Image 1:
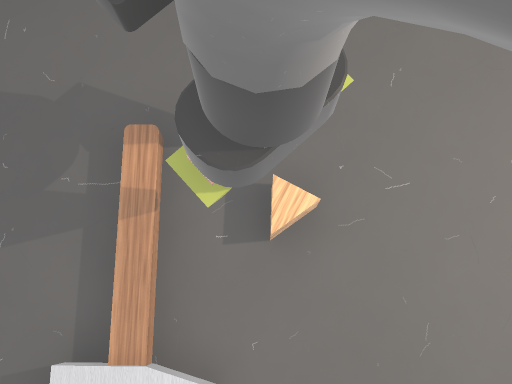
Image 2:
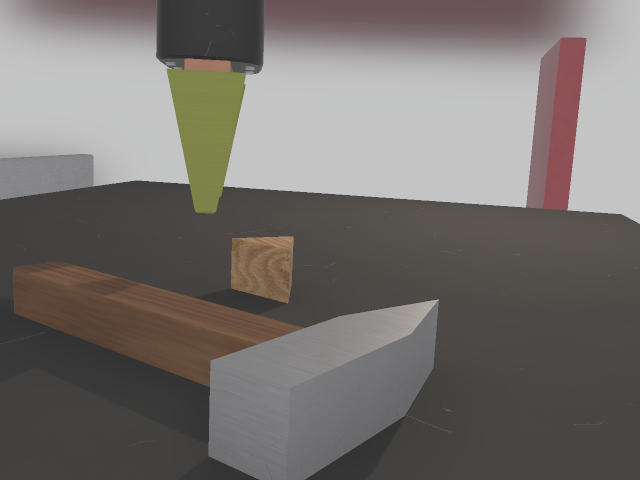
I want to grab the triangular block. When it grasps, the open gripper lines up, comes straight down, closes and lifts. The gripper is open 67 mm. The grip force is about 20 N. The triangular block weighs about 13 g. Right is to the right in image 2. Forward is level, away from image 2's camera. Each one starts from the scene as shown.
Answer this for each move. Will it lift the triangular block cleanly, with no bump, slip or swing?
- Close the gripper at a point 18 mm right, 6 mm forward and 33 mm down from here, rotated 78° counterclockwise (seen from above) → Yes.
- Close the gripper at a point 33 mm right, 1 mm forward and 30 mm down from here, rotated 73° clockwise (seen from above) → Yes.
